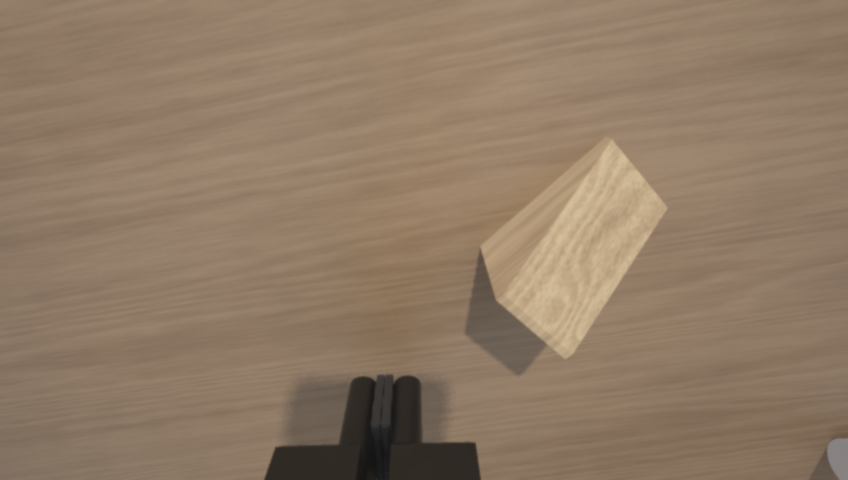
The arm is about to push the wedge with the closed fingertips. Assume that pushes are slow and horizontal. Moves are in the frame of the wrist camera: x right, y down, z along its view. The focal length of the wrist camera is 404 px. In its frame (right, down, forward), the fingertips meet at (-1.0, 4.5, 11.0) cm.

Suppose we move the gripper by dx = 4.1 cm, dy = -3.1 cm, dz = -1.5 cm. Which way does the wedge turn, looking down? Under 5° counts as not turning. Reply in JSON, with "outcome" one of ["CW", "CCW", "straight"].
{"outcome": "CCW"}

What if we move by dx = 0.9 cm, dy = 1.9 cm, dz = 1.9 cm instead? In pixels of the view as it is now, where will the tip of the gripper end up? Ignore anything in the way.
(420, 438)

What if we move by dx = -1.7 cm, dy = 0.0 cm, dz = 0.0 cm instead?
(324, 403)

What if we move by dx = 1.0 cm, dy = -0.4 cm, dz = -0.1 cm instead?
(423, 391)

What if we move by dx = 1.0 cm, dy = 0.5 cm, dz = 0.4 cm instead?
(425, 416)
